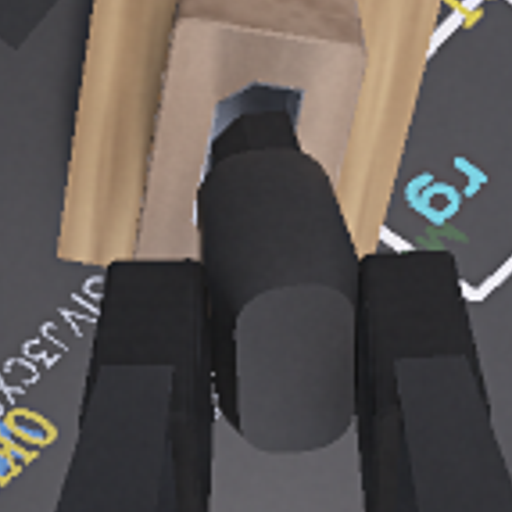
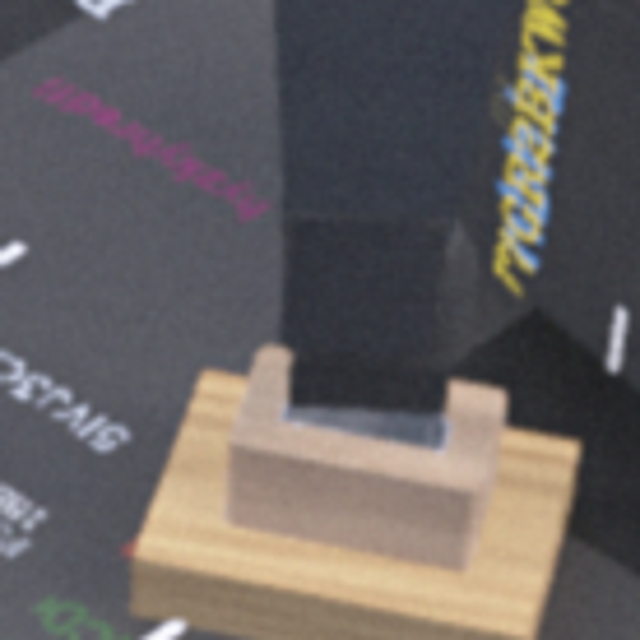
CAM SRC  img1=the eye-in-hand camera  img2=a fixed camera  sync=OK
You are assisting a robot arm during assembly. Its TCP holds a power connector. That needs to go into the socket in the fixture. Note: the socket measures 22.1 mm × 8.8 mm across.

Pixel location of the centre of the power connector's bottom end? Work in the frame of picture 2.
[366, 389]
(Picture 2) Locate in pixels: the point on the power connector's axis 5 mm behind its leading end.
[369, 365]
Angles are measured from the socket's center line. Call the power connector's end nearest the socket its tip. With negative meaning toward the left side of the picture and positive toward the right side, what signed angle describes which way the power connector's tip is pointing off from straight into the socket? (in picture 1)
-8°
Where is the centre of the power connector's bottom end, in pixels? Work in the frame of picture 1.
[251, 198]
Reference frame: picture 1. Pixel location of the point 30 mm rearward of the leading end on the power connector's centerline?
[293, 363]
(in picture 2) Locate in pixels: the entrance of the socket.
[368, 415]
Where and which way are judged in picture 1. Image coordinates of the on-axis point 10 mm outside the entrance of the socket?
[243, 216]
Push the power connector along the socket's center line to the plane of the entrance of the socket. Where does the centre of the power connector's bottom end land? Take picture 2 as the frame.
[363, 418]
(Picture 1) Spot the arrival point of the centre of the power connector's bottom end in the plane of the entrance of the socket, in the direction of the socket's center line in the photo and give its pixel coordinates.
[251, 175]
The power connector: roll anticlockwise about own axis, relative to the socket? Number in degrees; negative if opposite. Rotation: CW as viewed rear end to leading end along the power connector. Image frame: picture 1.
+12
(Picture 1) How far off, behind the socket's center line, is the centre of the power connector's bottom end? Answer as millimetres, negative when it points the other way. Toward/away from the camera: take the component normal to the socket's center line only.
+0.7
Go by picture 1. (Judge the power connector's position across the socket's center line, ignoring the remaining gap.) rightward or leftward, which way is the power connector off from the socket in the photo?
rightward
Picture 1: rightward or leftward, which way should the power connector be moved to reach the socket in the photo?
leftward
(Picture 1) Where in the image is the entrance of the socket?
[244, 170]
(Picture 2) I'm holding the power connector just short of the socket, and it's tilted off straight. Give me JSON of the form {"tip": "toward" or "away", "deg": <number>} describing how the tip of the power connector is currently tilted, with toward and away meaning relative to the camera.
{"tip": "away", "deg": 8}
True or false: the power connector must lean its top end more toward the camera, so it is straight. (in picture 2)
False
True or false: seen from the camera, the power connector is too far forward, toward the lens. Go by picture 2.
True
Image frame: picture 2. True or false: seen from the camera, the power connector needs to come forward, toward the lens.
False
